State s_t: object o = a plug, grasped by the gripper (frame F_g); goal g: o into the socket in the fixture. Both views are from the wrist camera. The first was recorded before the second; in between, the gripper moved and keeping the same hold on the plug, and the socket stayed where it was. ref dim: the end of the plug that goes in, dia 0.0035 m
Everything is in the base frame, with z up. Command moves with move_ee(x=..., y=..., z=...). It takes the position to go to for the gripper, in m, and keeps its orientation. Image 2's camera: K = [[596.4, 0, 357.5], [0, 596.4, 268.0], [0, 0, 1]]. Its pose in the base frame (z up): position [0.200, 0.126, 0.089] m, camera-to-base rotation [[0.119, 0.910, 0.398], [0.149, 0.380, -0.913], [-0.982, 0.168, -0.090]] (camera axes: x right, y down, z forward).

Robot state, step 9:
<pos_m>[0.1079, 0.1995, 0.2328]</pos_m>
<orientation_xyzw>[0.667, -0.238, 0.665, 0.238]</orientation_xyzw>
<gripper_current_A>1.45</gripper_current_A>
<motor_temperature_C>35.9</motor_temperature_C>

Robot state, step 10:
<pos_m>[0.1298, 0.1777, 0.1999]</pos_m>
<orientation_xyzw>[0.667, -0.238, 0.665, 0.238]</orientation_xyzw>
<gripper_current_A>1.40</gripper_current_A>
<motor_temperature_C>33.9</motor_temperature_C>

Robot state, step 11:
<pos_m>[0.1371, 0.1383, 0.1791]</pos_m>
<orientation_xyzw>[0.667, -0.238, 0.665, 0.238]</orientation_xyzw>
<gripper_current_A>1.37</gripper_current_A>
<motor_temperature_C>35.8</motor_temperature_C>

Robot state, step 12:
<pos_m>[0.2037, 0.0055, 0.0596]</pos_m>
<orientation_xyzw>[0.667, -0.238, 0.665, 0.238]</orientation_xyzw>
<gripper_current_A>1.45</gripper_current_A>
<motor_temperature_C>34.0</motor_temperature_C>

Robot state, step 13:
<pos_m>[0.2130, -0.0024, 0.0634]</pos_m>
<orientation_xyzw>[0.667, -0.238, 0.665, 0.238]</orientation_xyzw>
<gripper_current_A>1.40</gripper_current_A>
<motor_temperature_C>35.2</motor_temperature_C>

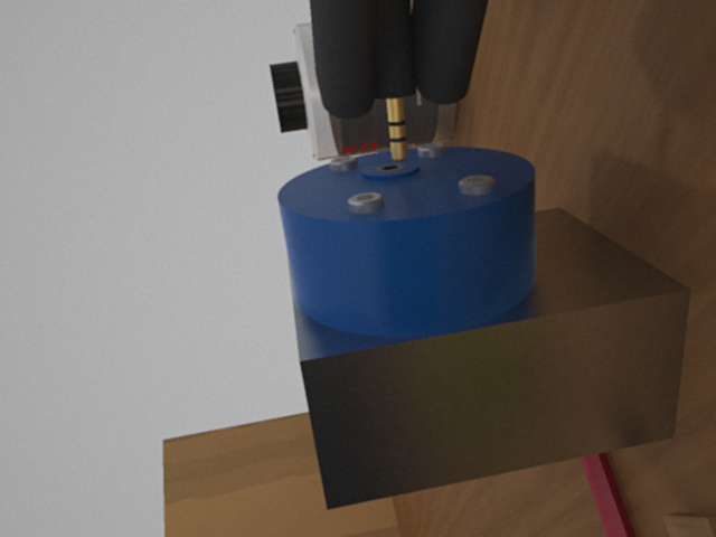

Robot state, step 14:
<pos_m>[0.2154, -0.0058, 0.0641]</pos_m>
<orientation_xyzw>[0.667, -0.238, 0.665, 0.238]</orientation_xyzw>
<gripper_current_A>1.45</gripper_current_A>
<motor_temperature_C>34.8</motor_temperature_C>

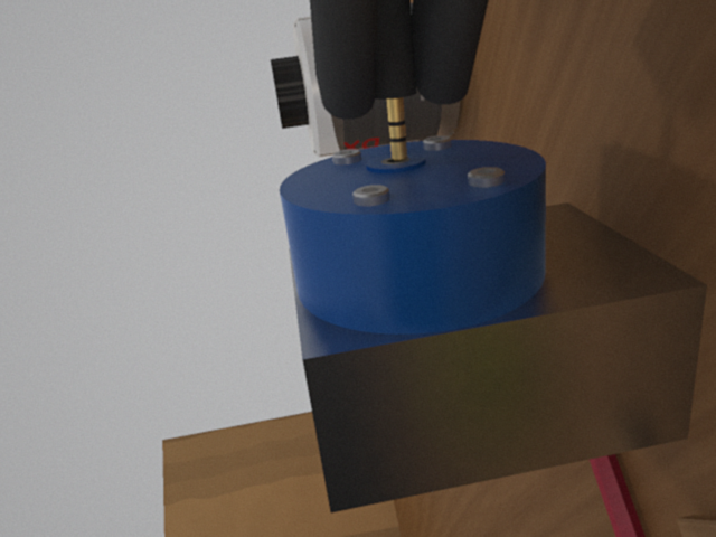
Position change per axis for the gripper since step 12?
[0.0117, -0.0113, 0.0045]
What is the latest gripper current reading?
1.45 A
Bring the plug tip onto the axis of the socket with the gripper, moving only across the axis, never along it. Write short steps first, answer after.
Now at [0.2154, -0.0058, 0.0641]
Move by [0.0000, -0.0003, 0.0009]
x: 0.2154 + 0.0000 = 0.2154
y: -0.0058 - 0.0003 = -0.0061
z: 0.0641 + 0.0009 = 0.0650
So: move_ee(x=0.2154, y=-0.0061, z=0.0650)
